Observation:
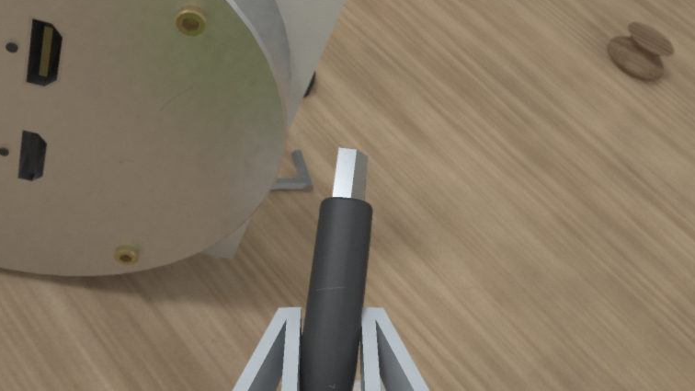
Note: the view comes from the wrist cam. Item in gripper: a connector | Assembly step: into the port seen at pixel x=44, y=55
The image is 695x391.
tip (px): [353, 165]
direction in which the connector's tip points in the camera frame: [0.12, -0.90, 0.42]
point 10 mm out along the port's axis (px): [28, 93]
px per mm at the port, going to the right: 6.1
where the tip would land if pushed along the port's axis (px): [351, 85]
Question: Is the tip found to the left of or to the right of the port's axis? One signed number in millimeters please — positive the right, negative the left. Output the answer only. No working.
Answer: 53.0
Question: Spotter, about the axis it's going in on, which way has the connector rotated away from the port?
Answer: Counterclockwise
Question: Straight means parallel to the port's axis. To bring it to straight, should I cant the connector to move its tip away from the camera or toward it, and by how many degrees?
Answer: Tip away from the camera, 22°
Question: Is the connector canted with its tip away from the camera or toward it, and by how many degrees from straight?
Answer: Tip toward the camera, 22°
